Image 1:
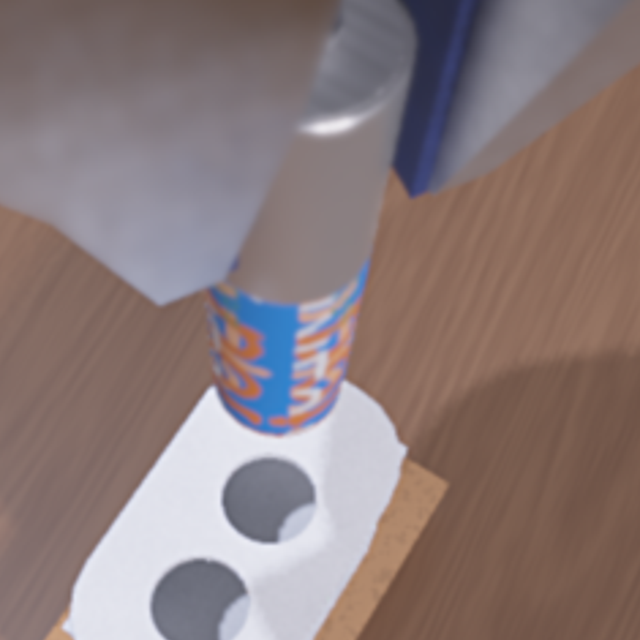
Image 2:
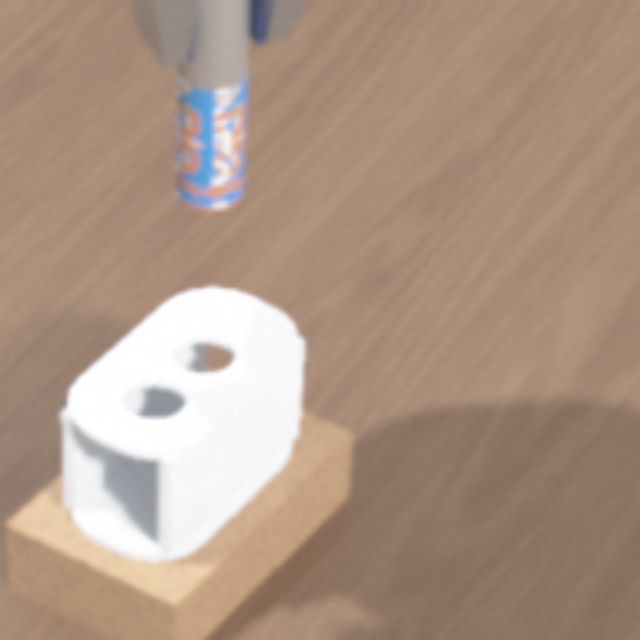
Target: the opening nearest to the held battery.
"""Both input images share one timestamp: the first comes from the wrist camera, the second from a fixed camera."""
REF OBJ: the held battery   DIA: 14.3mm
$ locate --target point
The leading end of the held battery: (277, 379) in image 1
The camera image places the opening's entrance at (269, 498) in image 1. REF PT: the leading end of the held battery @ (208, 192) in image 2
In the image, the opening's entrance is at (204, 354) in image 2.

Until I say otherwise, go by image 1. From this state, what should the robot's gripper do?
It's lined up and straight, so push it straight in.
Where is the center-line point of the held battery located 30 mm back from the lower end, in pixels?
(288, 219)
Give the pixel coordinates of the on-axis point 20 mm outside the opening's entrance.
(272, 451)
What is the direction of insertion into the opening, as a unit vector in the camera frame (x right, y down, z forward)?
[-0.10, 0.25, 0.96]
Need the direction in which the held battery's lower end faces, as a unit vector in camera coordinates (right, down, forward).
[-0.10, 0.25, 0.96]
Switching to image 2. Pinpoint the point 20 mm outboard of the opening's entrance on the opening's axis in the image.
(206, 279)
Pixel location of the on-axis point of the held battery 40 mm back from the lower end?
(213, 21)
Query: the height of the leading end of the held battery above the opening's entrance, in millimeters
42 mm
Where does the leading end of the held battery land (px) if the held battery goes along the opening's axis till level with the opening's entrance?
(204, 354)
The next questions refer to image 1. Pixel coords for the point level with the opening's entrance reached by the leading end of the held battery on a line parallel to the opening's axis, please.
(269, 498)
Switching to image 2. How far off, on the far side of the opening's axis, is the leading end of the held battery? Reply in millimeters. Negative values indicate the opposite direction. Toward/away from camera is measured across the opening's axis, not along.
0
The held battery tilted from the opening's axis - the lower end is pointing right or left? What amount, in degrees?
0°
